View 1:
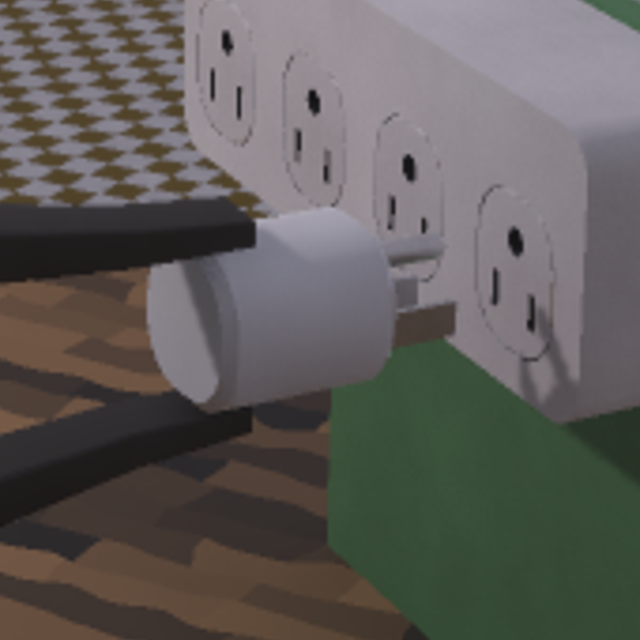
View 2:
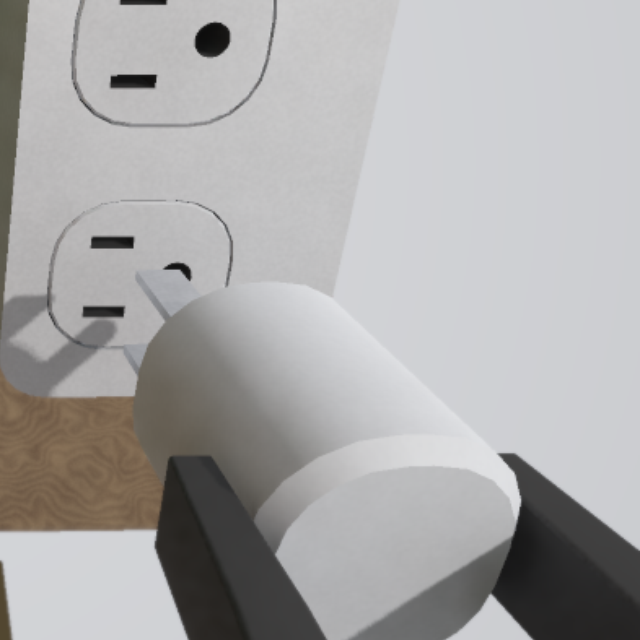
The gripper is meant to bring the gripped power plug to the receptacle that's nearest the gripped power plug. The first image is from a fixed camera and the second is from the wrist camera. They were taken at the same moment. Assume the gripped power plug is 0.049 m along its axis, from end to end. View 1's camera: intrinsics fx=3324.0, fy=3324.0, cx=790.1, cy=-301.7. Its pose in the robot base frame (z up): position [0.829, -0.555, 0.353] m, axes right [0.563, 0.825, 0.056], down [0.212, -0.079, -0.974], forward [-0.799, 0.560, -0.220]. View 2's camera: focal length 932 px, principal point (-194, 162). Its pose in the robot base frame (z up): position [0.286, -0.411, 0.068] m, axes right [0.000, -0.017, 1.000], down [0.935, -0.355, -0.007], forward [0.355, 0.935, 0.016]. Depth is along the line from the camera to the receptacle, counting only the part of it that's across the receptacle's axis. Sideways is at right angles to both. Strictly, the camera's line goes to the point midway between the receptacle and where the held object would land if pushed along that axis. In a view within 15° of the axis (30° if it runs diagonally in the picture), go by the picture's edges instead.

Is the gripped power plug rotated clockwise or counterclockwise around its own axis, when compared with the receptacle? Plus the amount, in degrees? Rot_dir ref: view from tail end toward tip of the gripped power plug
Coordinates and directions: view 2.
0°
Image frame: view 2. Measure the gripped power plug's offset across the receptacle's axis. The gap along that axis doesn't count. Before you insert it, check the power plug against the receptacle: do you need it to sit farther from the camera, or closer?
Farther
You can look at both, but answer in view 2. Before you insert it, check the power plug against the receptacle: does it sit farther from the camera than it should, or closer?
Closer
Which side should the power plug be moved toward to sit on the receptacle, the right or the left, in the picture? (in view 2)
left
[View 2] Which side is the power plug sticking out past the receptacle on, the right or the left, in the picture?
right
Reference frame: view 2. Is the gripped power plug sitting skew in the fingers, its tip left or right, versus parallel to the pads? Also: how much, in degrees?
2° left
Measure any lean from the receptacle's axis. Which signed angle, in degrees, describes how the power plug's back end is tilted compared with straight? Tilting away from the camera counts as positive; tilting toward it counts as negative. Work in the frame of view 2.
+3°
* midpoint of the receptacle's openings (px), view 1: (514, 273)
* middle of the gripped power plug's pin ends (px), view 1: (437, 276)
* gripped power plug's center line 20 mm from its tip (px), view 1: (336, 295)
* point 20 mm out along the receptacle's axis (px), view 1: (413, 293)
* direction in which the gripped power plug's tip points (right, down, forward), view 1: [0.80, -0.06, 0.60]
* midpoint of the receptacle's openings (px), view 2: (139, 277)
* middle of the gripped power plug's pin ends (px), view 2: (183, 309)
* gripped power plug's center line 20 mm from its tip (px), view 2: (249, 393)
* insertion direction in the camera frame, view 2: [-0.02, -0.35, 0.93]
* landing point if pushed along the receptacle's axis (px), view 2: (149, 265)
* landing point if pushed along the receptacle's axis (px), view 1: (508, 262)
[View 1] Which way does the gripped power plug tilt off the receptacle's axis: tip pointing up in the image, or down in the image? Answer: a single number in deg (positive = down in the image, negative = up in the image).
0
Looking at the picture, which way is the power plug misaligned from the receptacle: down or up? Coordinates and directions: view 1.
Up
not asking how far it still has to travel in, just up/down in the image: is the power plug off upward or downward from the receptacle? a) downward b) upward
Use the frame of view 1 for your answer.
b
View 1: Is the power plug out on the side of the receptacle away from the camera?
Yes
